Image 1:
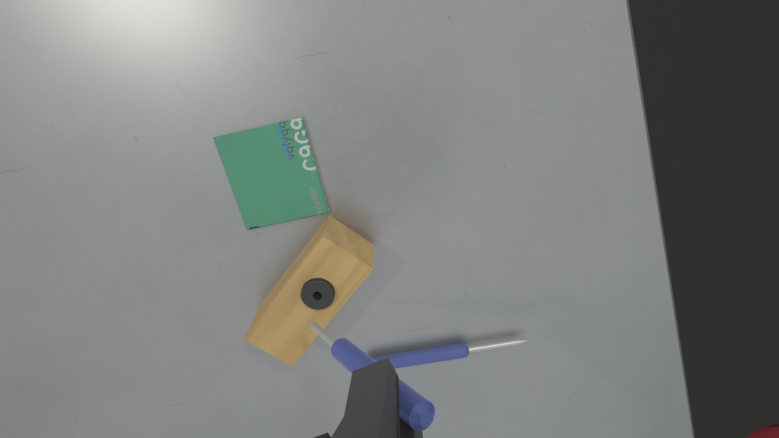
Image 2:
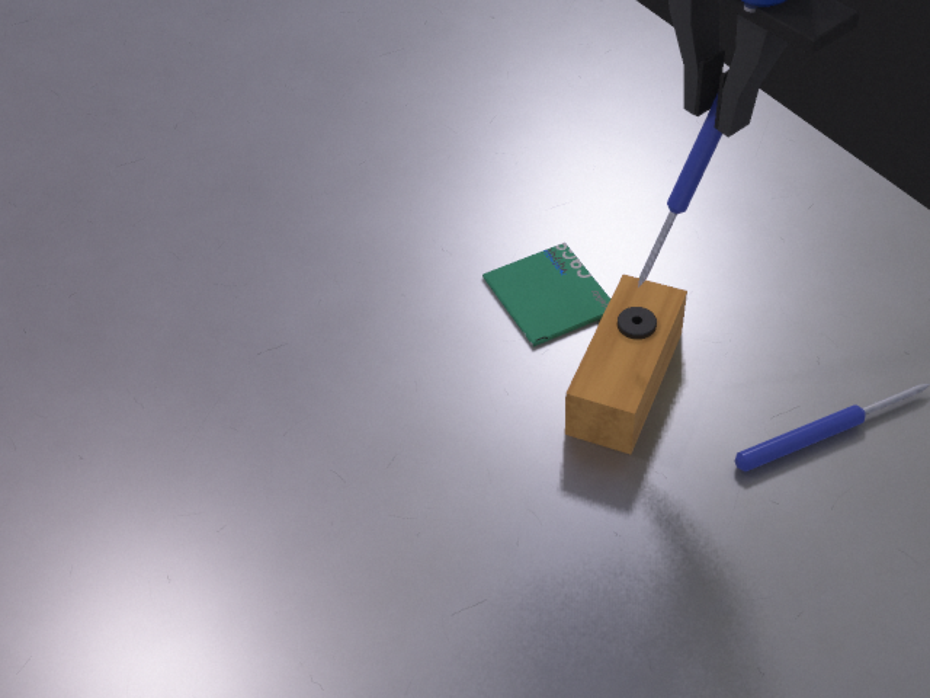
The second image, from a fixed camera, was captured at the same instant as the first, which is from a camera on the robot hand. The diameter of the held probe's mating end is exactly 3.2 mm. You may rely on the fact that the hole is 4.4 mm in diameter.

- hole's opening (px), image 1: (317, 295)
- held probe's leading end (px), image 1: (309, 322)
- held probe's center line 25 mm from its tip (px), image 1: (331, 340)
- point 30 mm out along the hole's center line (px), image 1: (308, 334)
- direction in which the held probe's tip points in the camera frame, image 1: [-0.48, -0.07, 0.88]
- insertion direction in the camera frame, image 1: [-0.02, -0.37, 0.93]
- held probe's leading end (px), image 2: (638, 286)
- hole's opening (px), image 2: (637, 320)
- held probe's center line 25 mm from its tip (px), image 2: (665, 230)
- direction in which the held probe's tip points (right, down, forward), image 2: [-0.35, 0.84, 0.42]
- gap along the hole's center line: 20.3 mm
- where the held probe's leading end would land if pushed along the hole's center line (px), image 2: (635, 322)
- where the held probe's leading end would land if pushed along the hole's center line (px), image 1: (315, 297)
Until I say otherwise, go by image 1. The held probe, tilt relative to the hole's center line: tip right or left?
left
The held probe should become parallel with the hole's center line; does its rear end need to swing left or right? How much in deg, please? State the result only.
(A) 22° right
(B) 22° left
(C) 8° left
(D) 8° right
B
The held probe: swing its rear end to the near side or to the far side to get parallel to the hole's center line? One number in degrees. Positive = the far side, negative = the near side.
24
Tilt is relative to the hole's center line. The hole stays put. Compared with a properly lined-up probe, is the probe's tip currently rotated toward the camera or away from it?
The tip is rotated 24° away from the camera.
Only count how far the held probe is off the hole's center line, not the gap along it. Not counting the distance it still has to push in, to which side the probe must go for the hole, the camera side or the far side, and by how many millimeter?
To the camera side, 1.1 mm.
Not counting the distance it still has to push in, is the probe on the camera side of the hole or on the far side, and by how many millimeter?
On the far side, 1.1 mm.
